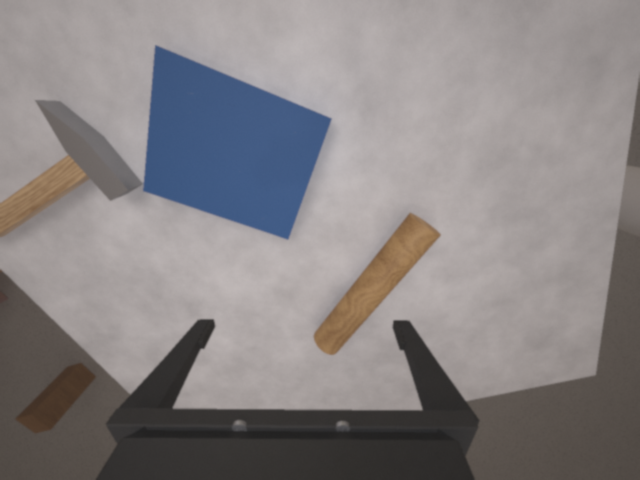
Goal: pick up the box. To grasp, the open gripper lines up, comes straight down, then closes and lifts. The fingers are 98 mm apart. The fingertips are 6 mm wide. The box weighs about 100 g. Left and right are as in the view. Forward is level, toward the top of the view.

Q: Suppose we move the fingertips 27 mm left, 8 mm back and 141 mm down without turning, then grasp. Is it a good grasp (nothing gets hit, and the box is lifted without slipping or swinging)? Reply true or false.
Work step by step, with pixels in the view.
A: Open fingertips: [239, 232] and [333, 232]
Their height above the table: 30 mm
Way in: clear.
Between the pads: nothing. They close 10 mm short of it.
Answer: false

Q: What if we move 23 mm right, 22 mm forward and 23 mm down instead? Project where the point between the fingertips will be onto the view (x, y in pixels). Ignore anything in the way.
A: [343, 267]

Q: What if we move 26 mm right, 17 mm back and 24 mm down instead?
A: [345, 315]

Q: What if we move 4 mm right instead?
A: [311, 322]

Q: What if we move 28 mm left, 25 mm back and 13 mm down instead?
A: [262, 337]

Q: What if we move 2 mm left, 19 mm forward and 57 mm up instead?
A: [283, 405]

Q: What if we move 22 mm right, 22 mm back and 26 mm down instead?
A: [339, 320]

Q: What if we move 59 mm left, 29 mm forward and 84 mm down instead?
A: [234, 218]

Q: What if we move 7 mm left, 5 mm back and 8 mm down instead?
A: [292, 320]
